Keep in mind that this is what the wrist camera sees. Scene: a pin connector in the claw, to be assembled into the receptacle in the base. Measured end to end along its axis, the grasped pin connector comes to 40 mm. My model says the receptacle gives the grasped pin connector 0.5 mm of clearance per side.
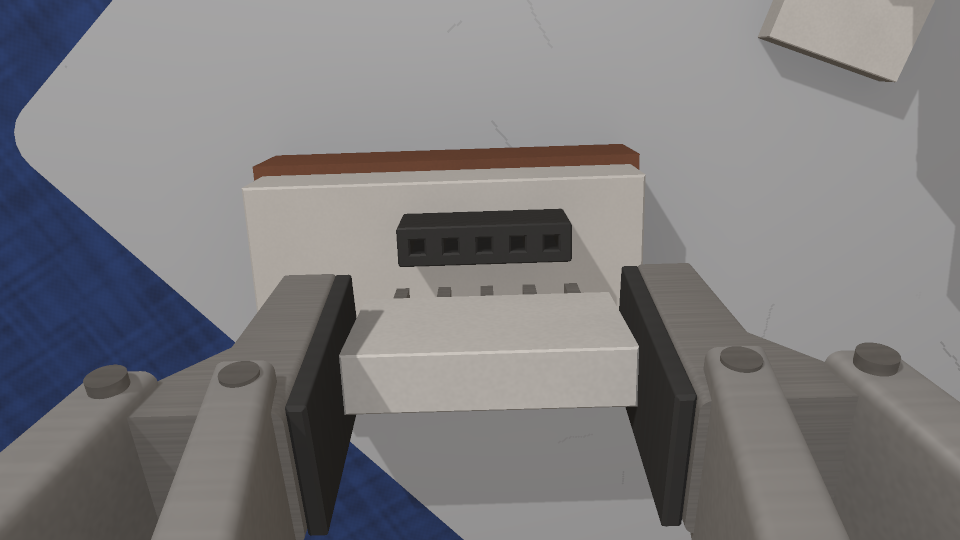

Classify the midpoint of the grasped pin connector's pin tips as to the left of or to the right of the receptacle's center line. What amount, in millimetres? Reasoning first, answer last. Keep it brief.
Leading end at [486, 291], receptacle at [484, 245]
Gap along the axis ≈ 34.6 mm
Pushed straight in, it lands at [484, 246]
Its miss has a component of 0.2 px to the right
Scale that way ≈ 4.2 px/mm
Offset = 0.2 / 4.2 = 0.0 mm
=> 0.0 mm

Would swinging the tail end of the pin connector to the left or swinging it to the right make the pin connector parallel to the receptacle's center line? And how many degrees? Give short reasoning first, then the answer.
Leading end at [486, 291]
30 mm back along its center line: [488, 353]
If it were straight, that would be at [489, 353]
The difference has a component of 1.1 px to the left
At about 6.62 px/mm, that's 1.1 / 6.62 = 0.2 mm
Its tail end leans asin(0.2 / 30) = 0° that way
=> 0°

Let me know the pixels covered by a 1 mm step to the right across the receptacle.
4.2

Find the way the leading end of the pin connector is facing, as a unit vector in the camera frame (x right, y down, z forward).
[0.00, -0.27, 0.96]
